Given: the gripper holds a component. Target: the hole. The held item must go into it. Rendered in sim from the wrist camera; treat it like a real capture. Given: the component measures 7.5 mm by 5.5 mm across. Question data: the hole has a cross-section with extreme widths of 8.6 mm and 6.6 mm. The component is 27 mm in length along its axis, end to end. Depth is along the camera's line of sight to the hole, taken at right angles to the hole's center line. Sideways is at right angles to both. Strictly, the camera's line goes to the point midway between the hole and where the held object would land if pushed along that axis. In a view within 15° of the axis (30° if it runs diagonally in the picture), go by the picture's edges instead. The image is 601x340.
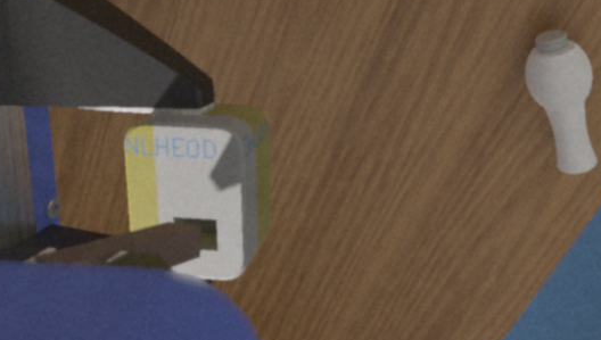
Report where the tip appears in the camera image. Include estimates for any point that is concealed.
(185, 238)
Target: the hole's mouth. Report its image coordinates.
(195, 234)
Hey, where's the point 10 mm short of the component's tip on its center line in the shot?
(143, 251)
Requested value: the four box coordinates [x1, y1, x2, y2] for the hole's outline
[173, 216, 218, 251]
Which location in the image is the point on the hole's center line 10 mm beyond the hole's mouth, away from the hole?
(172, 259)
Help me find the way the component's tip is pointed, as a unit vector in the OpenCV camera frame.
[0.37, 0.02, 0.93]
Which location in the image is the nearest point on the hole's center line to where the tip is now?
(183, 247)
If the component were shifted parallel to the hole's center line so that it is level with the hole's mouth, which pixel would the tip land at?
(197, 226)
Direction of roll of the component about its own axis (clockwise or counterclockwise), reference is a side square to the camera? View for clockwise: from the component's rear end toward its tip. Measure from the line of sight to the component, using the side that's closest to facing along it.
Clockwise
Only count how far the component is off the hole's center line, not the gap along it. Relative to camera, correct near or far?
Far
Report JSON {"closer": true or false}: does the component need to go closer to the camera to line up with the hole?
{"closer": false}
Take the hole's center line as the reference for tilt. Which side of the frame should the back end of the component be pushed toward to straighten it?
Right
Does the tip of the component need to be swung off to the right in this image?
No.
